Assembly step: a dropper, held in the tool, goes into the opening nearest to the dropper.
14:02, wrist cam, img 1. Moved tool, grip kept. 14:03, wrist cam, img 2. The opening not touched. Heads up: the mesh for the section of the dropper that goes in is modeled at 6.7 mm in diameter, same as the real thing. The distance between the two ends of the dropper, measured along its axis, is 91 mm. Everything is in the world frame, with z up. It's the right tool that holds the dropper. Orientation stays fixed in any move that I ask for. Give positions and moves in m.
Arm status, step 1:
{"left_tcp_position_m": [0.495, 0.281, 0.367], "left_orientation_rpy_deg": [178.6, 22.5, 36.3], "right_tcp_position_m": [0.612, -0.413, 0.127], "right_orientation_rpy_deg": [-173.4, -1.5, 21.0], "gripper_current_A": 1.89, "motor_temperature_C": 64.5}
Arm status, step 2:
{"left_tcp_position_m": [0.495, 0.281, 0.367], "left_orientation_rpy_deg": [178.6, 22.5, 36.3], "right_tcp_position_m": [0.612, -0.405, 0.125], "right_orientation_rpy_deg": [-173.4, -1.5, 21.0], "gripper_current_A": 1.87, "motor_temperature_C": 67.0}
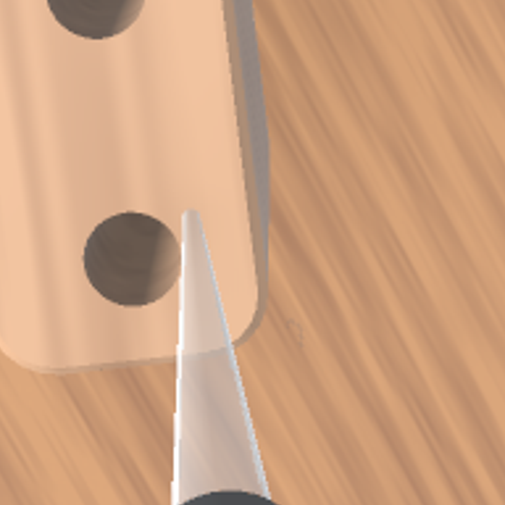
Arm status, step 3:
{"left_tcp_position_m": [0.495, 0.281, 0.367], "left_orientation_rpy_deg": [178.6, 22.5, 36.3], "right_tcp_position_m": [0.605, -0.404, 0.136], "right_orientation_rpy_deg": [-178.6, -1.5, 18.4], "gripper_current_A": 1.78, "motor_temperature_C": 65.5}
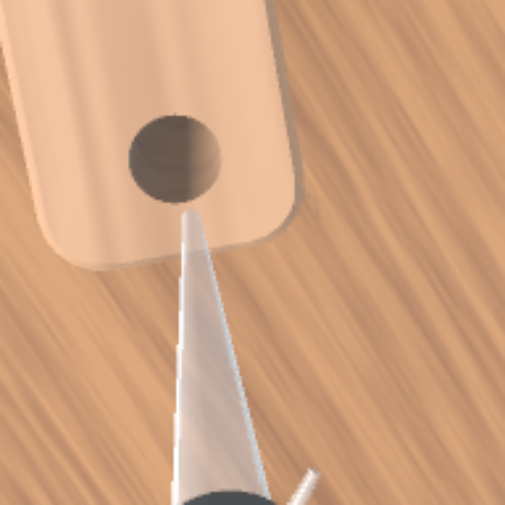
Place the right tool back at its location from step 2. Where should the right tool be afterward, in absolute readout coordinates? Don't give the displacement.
[0.612, -0.405, 0.125]
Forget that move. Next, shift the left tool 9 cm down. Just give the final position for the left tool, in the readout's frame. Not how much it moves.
[0.495, 0.281, 0.277]
